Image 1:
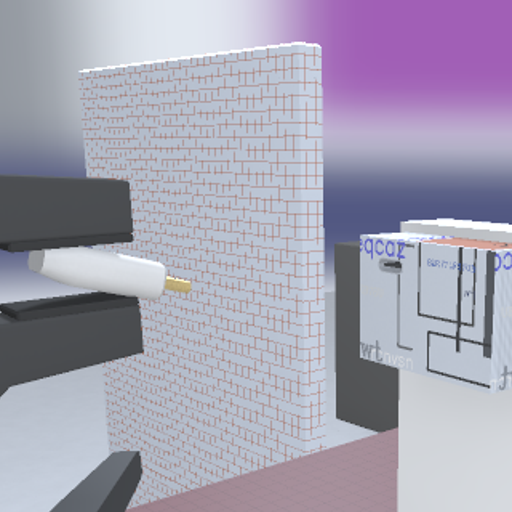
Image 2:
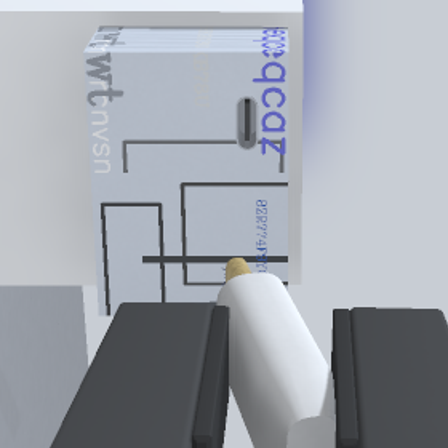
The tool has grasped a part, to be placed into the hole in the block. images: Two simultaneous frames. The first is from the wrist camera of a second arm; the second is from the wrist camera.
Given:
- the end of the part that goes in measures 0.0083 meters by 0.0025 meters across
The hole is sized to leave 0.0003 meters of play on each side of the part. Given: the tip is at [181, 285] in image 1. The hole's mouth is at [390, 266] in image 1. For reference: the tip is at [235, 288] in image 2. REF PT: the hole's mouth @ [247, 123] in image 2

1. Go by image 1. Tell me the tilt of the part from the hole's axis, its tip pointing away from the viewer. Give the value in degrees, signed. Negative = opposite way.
4

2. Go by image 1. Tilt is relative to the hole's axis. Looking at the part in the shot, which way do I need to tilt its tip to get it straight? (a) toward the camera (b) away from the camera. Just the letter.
a

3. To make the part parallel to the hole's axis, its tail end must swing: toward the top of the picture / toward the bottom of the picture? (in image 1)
down

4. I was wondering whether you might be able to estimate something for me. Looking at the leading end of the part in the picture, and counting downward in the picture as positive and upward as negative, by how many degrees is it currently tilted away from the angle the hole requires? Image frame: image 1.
+14°

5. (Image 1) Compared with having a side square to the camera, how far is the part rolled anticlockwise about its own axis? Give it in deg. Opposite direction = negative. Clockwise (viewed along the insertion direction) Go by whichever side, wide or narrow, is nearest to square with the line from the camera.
-2
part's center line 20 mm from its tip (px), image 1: [92, 269]
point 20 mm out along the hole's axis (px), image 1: [328, 272]
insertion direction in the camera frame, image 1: [0.75, -0.16, 0.64]
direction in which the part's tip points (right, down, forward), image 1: [0.70, 0.08, 0.71]
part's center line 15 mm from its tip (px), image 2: [267, 357]
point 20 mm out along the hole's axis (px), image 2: [243, 167]
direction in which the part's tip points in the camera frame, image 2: [-0.28, -0.35, 0.90]
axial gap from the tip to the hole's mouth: 59 mm
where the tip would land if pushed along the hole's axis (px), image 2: [248, 123]
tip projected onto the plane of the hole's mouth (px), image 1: [390, 265]

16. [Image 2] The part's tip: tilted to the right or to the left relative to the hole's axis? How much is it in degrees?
15° left
